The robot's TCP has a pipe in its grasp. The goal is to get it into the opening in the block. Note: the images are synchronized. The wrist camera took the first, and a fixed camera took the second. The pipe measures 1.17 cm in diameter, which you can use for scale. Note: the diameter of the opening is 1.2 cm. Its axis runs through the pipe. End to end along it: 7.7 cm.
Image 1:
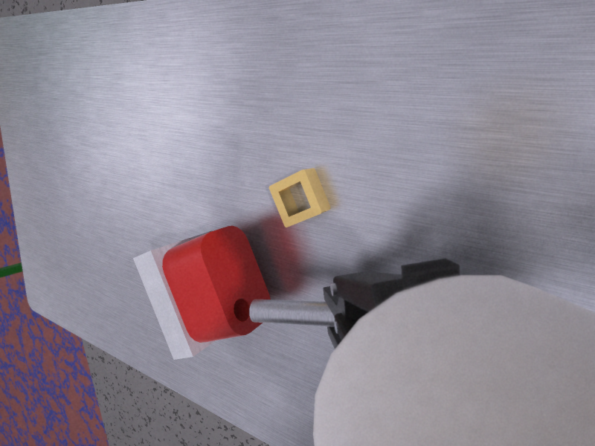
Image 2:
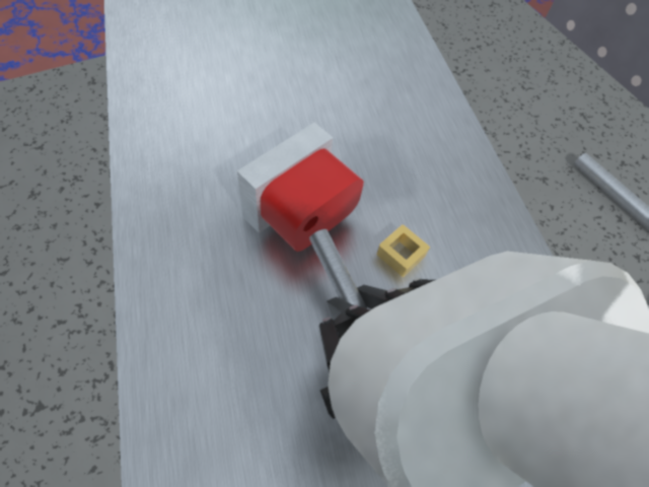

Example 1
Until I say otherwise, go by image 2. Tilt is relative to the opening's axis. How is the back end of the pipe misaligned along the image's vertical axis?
Tilted down
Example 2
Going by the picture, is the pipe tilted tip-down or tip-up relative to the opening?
tip-up
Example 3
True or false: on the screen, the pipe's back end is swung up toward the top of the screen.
False
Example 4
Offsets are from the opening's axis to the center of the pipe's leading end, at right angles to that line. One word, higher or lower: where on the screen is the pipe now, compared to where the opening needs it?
lower
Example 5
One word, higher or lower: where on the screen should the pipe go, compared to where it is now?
higher
